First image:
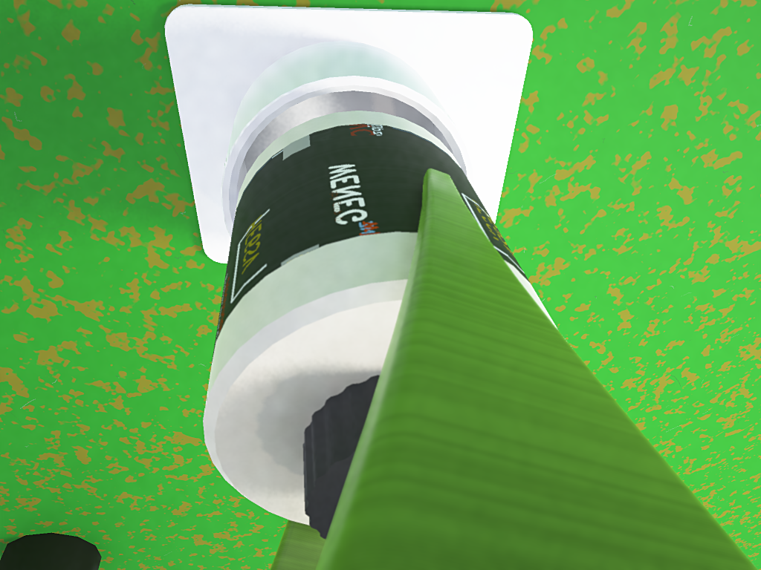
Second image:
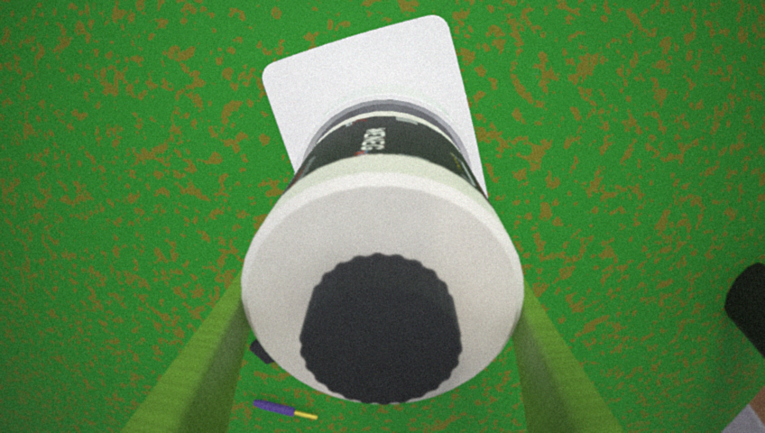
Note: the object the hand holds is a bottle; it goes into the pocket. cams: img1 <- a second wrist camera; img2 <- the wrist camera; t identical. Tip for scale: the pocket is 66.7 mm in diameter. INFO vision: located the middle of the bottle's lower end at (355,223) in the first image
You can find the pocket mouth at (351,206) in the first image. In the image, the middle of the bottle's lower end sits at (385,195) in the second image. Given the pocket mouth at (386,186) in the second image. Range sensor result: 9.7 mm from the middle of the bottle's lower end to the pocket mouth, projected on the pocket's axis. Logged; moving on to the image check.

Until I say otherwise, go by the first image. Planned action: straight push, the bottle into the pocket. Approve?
Yes. It's lined up and straight, so slide it straight in.
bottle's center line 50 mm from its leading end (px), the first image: (379,345)
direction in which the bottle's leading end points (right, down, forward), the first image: [-0.14, -0.60, 0.79]
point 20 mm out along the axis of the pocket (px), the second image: (385,206)
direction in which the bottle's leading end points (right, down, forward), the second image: [0.01, -0.42, 0.91]
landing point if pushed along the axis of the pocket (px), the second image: (385,186)
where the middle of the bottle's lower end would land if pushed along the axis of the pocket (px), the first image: (352,206)
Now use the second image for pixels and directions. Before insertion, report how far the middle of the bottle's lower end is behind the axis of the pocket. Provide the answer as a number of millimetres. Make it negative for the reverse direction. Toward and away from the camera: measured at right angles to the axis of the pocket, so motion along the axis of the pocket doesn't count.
0.0
